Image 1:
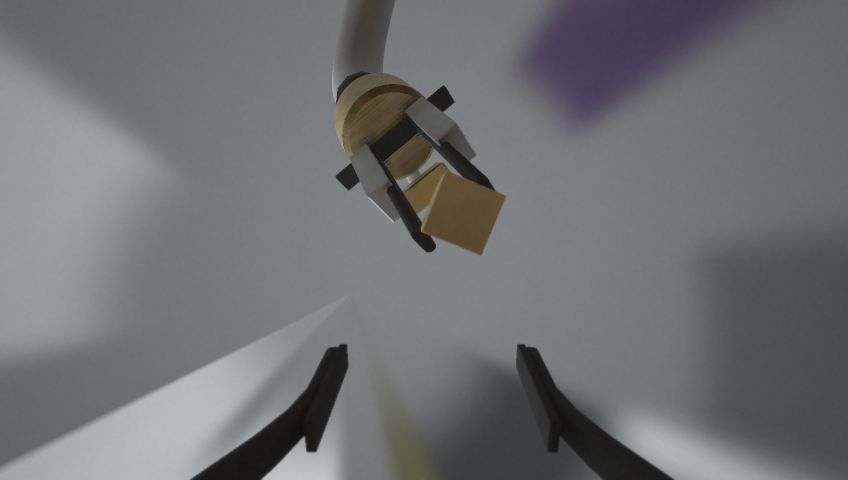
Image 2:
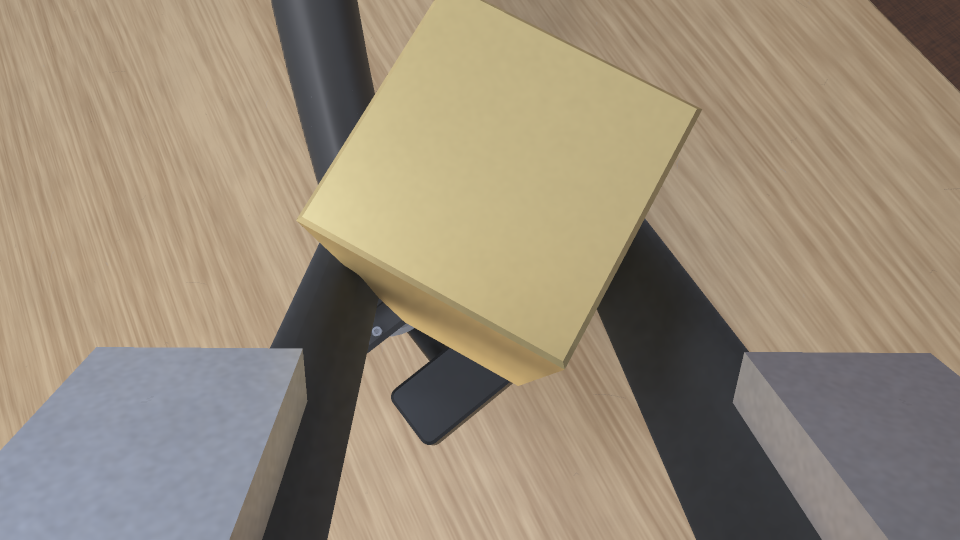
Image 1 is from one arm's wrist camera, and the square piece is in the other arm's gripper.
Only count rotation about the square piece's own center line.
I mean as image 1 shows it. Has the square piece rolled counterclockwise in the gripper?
Yes
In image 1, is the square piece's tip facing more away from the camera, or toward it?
Toward
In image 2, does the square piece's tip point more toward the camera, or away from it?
Away
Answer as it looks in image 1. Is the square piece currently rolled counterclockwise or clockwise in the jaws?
Counterclockwise
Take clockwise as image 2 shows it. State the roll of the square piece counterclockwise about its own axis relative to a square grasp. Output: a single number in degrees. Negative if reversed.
-29.0
